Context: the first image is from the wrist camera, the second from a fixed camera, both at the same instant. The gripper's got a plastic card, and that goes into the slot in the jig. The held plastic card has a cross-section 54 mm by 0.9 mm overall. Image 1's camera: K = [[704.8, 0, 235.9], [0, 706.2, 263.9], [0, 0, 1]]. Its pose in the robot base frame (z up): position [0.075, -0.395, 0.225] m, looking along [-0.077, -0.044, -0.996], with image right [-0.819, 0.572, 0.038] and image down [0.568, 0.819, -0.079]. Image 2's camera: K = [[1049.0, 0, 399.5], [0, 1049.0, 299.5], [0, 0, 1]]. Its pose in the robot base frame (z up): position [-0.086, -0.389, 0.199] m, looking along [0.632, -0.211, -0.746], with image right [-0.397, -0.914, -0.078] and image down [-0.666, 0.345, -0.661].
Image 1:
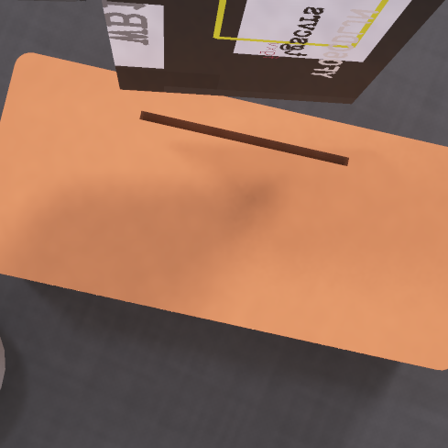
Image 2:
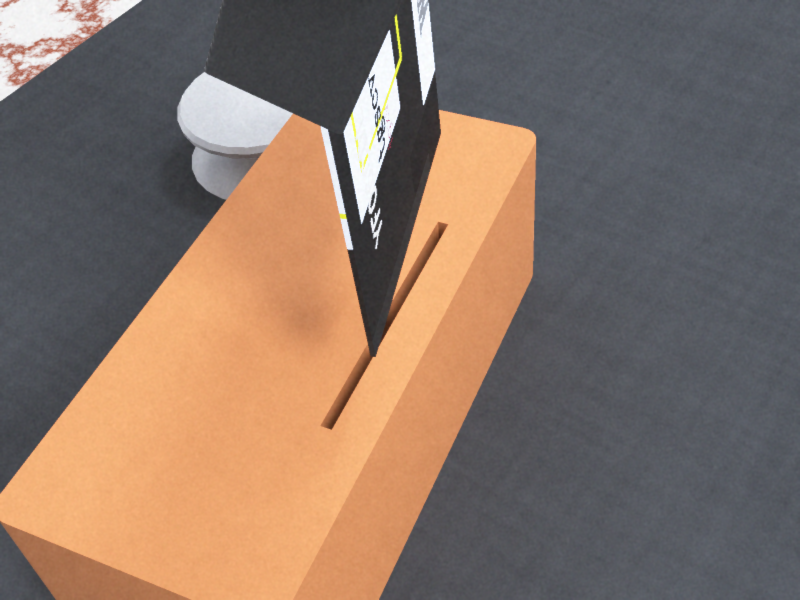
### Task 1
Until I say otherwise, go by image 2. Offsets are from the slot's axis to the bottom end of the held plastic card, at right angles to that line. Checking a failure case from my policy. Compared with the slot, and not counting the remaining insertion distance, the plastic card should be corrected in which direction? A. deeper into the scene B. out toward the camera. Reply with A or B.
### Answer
B
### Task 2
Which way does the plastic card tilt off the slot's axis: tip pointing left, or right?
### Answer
right
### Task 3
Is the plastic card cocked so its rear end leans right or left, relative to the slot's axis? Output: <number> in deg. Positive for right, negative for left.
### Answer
-1.7
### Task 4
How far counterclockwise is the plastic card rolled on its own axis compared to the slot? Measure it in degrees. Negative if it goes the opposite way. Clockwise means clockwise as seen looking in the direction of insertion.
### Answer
10.6
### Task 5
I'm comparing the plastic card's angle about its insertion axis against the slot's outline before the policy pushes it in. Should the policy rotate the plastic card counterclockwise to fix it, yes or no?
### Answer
No.
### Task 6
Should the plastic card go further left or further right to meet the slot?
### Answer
left
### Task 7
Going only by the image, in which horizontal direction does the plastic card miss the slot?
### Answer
Rightward
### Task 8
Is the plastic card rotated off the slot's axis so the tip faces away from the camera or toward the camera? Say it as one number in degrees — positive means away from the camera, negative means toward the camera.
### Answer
3.2
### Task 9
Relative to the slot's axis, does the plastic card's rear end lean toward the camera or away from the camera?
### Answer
toward
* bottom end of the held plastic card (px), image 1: [237, 95]
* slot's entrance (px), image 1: [244, 138]
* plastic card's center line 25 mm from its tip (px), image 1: [250, 56]
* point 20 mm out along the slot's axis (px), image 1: [248, 116]
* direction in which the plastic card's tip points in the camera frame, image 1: [-0.10, 0.07, 0.99]
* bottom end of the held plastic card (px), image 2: [408, 236]
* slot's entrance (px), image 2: [389, 317]
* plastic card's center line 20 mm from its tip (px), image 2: [397, 156]
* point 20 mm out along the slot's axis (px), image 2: [379, 245]
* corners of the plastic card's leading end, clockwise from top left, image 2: [435, 138], [439, 138], [377, 351], [372, 350]
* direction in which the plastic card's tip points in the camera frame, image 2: [0.10, 0.62, 0.78]
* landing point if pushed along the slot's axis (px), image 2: [416, 309]
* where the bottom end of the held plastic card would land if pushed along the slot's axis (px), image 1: [234, 120]
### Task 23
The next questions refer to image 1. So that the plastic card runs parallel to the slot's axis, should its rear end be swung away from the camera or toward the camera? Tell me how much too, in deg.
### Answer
away, 0.2°
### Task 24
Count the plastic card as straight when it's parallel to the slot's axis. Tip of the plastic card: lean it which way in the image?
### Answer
Right
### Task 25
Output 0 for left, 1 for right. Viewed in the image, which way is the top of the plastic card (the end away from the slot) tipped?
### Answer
1
